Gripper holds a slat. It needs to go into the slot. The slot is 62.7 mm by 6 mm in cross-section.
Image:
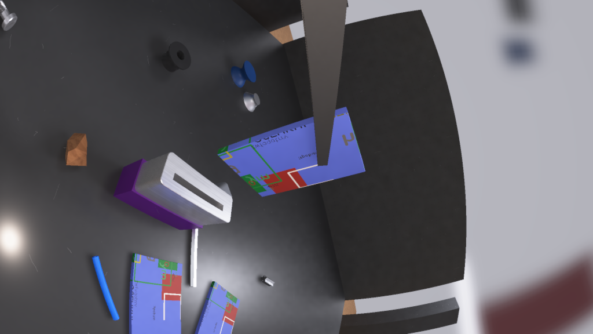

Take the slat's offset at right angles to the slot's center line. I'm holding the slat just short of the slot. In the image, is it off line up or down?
up
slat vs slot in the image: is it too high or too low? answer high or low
high
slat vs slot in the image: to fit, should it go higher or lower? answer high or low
low
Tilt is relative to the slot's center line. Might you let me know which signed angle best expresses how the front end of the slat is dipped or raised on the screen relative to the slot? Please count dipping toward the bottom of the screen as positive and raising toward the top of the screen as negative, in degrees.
+2.8°
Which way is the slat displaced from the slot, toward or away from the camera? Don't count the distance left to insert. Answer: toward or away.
away
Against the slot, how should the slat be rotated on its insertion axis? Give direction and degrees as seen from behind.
Anticlockwise 3.3°
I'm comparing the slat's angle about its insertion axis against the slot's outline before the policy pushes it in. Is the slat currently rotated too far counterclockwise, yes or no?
No.
